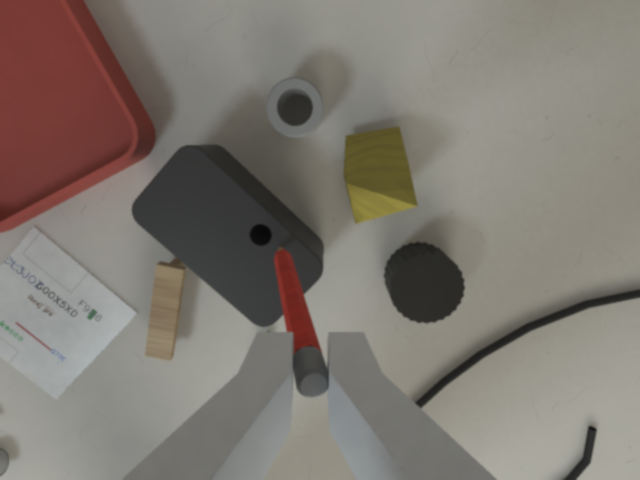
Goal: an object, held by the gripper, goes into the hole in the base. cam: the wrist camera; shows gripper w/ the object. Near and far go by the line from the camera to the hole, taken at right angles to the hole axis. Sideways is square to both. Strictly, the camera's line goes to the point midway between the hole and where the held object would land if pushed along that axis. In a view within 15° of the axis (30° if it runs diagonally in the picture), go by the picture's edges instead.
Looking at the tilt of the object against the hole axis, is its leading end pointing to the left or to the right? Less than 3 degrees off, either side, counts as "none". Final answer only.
Left
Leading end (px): (280, 247)
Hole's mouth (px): (260, 235)
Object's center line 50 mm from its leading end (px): (289, 283)
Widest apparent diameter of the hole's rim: 23 px
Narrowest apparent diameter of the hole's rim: 22 px
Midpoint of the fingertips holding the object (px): (310, 358)
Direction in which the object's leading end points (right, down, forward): [-0.16, -0.26, 0.95]
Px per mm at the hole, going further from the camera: 2.0
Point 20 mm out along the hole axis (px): (253, 245)
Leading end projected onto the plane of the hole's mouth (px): (280, 247)
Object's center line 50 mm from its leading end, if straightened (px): (265, 280)
